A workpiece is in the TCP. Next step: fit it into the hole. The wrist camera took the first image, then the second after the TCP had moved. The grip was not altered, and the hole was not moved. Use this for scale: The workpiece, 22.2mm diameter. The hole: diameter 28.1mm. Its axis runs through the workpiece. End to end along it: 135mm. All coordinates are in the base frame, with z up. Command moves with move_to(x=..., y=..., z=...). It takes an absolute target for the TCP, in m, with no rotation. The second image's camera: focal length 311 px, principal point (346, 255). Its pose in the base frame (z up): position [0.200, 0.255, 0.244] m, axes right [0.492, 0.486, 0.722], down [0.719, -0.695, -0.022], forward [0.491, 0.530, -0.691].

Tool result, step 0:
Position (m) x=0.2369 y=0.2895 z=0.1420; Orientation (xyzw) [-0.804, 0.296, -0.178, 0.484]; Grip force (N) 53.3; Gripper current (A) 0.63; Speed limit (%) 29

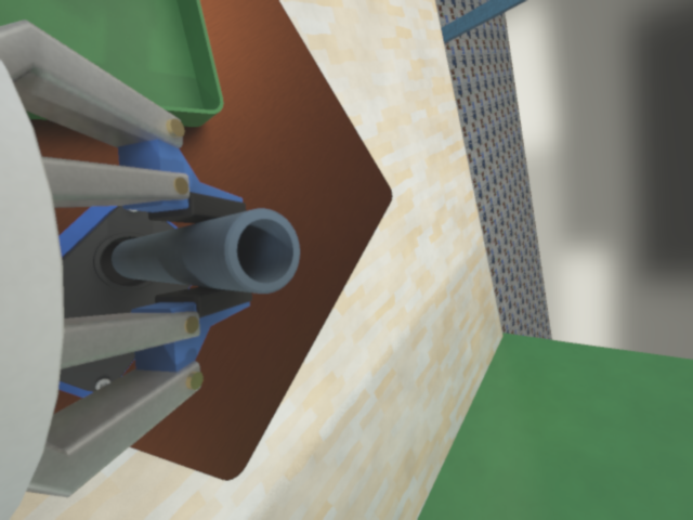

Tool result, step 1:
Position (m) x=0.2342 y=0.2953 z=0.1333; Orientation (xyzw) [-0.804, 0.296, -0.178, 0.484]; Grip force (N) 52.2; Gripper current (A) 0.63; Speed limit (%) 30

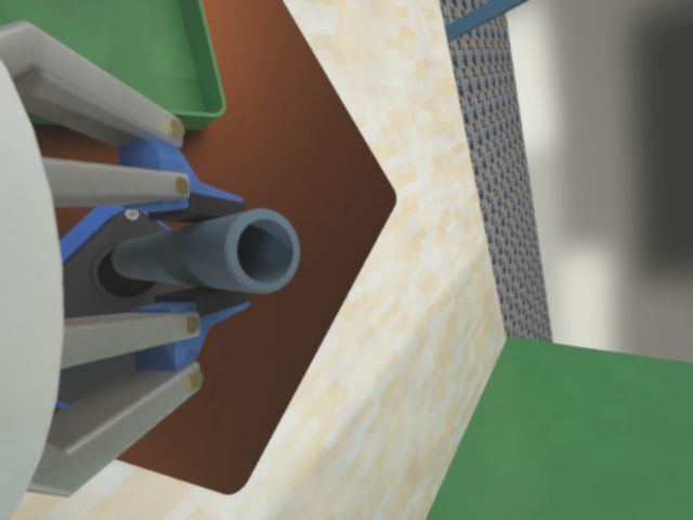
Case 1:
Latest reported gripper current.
0.63 A
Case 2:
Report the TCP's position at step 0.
x=0.2369 y=0.2895 z=0.1420
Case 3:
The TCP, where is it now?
x=0.2342 y=0.2953 z=0.1333
